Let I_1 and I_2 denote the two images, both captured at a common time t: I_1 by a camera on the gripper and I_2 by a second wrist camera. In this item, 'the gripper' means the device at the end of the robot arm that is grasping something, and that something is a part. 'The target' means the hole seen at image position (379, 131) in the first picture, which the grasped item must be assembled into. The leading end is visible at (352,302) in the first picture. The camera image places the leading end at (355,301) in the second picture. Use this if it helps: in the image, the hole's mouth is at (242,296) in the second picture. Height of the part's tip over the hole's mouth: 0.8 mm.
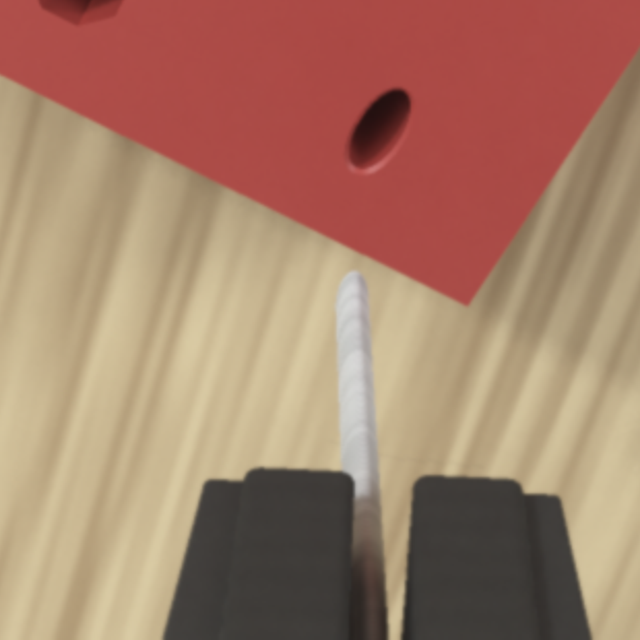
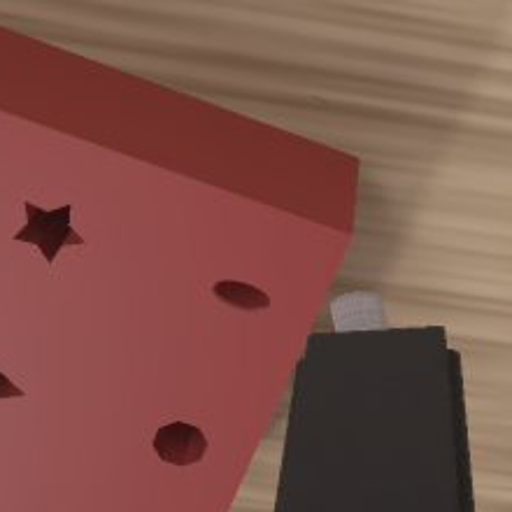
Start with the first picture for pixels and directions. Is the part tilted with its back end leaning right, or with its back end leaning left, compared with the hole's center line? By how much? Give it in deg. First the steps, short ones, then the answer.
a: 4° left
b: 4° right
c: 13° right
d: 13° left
Leading end at (352,302)
30 mm back along its center line: (366,605)
If it were straight, that would be at (338,545)
The difference has a component of 30.9 px right
At about 14.5 px/mm, that's 30.9 / 14.5 = 2.1 mm
Its back end leans asin(2.1 / 30) = 4° that way, so its leading end points left
Answer: b
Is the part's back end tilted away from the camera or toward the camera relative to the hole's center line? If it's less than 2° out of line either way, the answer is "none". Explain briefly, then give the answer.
Leading end at (352,302)
30 mm back along its center line: (366,605)
If it were straight, that would be at (338,545)
The difference has a component of 64.4 px away from the camera
At about 11.91 px/mm, that's 64.4 / 11.91 = 5.4 mm
Its back end leans asin(5.4 / 30) = 10° that way, so its leading end points toward the camera
Answer: Away
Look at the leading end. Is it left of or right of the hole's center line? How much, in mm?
Left, 1.7 mm
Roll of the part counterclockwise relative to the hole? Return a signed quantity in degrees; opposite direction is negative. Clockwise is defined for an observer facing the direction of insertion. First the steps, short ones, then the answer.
Across its leading end, its midline runs from (336,302) to (368,303)
Matched to the hole, that would run from (338,297) to (366,308)
So it's rolled about 26° counterclockwise
Answer: 26
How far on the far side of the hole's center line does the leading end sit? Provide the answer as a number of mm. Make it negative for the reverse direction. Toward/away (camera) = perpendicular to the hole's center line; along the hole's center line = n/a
16.1
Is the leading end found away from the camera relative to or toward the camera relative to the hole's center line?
Away
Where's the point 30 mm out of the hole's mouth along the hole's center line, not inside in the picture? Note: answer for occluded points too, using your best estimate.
(373,334)
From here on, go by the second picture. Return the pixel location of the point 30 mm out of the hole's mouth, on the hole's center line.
(200,455)
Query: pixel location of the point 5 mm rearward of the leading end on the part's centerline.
(360,320)
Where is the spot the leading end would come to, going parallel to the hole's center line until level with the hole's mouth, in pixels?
(355,297)
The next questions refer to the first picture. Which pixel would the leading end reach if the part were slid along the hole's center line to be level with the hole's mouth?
(352,297)
